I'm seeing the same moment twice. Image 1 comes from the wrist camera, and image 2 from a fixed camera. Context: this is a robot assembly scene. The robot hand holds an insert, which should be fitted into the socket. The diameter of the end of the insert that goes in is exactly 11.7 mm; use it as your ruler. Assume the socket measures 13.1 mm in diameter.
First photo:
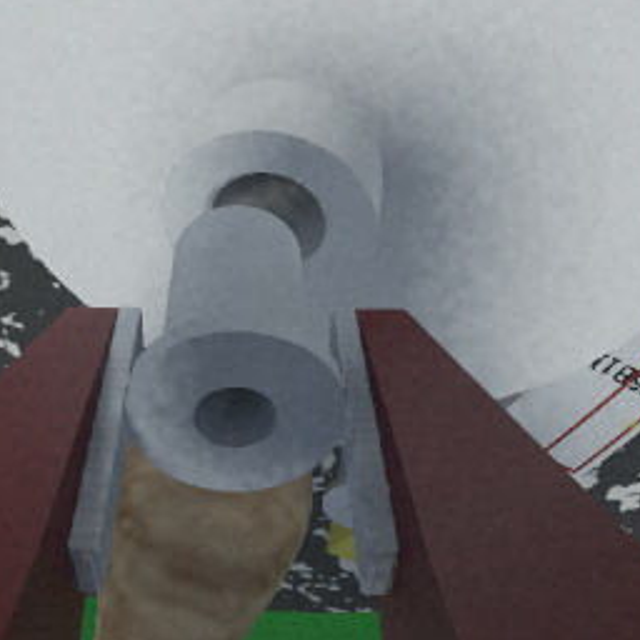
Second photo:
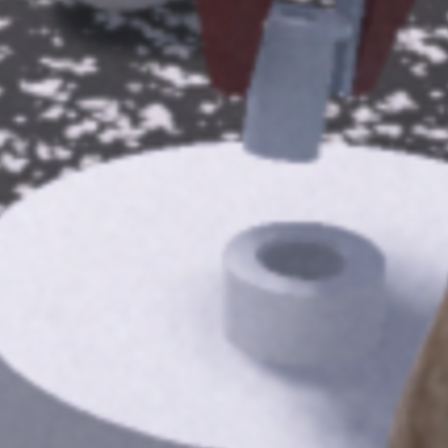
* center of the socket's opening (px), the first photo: (266, 226)
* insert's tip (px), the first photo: (237, 261)
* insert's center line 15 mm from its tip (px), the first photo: (236, 364)
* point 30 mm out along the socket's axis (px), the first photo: (204, 434)
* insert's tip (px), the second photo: (280, 152)
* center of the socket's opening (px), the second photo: (304, 257)
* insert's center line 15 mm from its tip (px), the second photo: (293, 55)
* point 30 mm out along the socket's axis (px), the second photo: (314, 75)
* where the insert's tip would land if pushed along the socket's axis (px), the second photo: (276, 240)
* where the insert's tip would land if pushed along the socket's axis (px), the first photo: (264, 175)
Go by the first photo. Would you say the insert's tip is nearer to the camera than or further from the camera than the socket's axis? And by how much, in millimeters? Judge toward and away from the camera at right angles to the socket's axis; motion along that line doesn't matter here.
6.5 mm nearer
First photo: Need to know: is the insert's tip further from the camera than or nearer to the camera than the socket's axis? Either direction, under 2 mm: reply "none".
nearer
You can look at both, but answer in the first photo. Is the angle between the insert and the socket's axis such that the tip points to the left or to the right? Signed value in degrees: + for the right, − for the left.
-9
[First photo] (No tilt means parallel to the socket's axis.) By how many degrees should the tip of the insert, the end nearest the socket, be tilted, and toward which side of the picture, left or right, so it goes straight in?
9° to the right
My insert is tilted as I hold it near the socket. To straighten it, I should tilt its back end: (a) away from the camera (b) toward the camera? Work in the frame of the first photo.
a
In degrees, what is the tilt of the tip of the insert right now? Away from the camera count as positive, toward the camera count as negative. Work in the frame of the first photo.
+9°
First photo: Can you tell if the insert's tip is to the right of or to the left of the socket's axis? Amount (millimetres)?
1.8 mm left
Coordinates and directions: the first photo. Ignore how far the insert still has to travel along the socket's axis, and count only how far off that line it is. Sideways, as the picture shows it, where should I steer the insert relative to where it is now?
Further right
